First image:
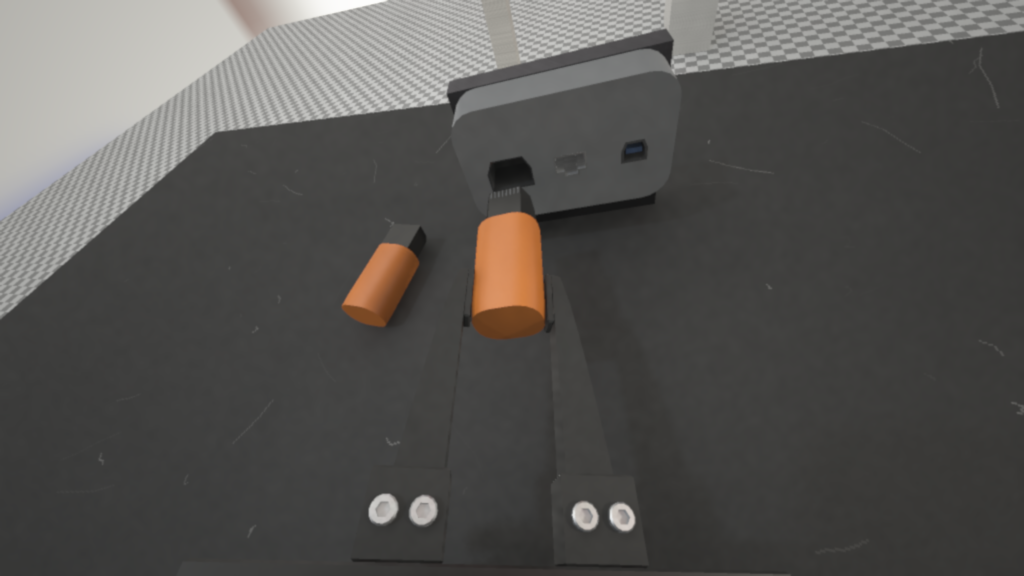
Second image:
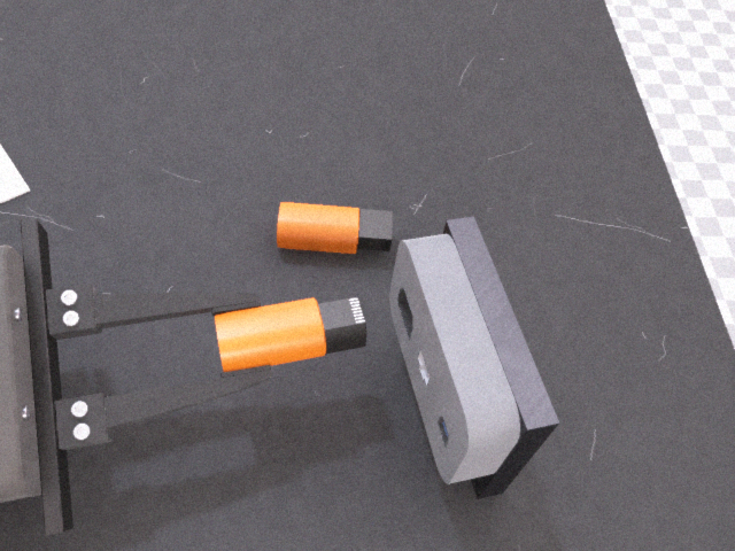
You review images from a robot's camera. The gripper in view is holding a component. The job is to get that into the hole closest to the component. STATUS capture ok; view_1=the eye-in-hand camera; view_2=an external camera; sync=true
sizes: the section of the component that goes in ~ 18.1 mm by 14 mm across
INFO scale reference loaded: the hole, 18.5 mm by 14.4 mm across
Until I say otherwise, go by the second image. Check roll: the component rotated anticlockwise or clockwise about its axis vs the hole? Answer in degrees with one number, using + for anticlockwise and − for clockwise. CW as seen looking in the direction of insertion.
3

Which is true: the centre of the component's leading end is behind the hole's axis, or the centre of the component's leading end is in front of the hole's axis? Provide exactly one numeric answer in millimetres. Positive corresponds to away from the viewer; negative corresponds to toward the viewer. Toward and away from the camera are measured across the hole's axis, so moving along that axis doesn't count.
0.0

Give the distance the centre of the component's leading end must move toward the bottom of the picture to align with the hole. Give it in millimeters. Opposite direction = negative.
0.0
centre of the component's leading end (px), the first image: x=509, y=202
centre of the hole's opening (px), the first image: x=510, y=174
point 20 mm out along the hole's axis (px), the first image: x=509, y=204
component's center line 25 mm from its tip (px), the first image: x=509, y=247
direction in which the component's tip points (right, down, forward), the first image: [0.00, -0.80, 0.60]
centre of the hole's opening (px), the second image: x=405, y=311
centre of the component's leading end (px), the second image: x=361, y=319
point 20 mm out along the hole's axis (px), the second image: x=358, y=319
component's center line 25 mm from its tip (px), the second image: x=301, y=329
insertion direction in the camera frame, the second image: [0.97, -0.16, 0.20]
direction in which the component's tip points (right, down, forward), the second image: [0.97, -0.16, 0.20]
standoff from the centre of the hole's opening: 19.0 mm
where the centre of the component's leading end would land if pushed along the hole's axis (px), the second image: x=405, y=311
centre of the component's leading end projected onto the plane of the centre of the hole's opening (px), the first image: x=510, y=174
